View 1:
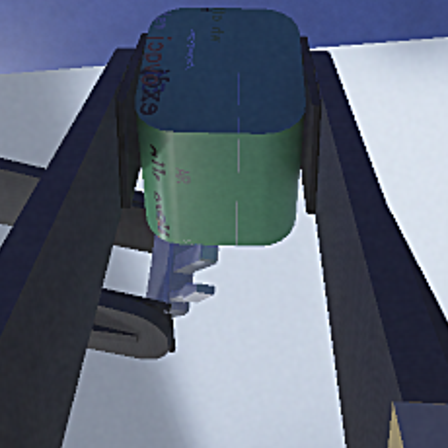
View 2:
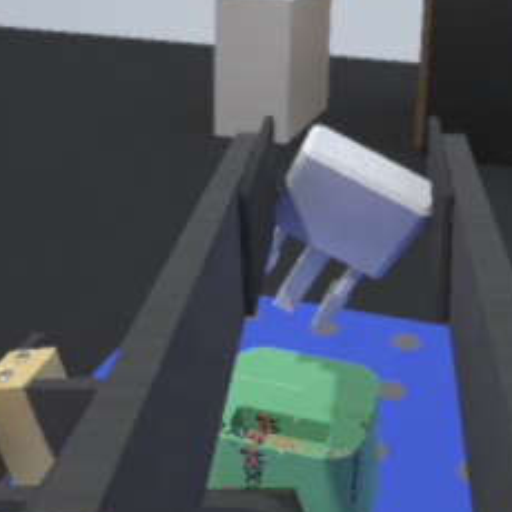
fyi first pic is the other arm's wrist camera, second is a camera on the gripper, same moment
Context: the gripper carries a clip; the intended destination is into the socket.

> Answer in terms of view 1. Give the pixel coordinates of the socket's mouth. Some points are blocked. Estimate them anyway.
(183, 173)
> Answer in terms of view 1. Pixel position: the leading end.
(209, 252)
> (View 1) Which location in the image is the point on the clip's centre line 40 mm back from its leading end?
(167, 271)
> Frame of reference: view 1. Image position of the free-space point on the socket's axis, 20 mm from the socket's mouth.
(187, 234)
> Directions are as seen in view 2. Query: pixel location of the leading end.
(285, 301)
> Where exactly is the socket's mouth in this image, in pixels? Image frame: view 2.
(280, 424)
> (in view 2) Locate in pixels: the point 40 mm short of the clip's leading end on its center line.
(357, 191)
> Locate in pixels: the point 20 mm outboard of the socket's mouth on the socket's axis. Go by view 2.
(278, 343)
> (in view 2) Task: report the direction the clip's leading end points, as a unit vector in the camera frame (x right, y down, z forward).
[-0.34, 0.65, 0.68]
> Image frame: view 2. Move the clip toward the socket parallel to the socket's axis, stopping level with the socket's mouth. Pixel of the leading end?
(287, 407)
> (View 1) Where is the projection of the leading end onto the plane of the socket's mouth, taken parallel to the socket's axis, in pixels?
(207, 174)
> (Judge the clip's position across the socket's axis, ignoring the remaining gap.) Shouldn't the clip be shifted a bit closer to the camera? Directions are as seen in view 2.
Yes
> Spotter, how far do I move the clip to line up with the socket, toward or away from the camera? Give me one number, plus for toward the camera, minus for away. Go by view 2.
+4.8 mm
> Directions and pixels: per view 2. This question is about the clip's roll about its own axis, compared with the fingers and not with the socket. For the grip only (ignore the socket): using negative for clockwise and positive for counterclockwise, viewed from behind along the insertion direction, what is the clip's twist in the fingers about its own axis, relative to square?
-17°
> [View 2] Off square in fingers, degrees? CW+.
+17°
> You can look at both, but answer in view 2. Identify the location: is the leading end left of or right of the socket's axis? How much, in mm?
right, 1.5 mm
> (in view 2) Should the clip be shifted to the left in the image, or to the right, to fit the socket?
It should be shifted to the left.
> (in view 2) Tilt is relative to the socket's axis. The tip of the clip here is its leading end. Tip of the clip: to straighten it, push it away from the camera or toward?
Toward
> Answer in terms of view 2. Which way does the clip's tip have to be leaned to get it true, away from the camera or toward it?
Toward
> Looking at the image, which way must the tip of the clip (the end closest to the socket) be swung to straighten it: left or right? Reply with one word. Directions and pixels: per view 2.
right
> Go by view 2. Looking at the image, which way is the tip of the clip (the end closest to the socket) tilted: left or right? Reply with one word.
left
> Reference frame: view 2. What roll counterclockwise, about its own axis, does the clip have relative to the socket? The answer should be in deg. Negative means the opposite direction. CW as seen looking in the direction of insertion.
0
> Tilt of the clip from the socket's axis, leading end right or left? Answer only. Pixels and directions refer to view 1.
right
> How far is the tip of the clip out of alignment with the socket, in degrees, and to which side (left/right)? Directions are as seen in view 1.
16 degrees, right
